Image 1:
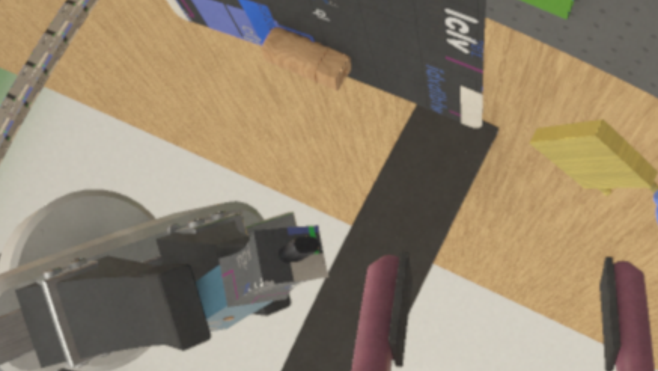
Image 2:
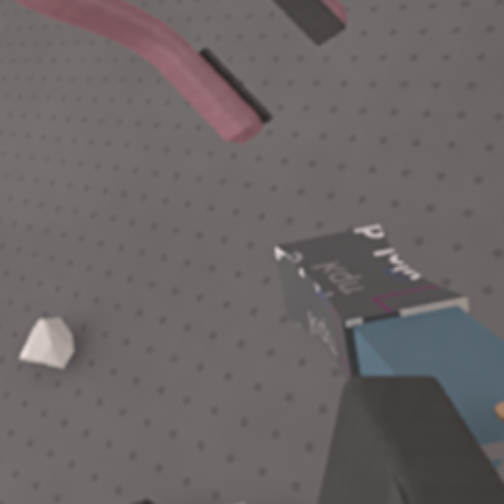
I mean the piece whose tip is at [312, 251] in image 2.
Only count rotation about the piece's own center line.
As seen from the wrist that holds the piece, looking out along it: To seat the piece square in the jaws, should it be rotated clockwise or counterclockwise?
clockwise
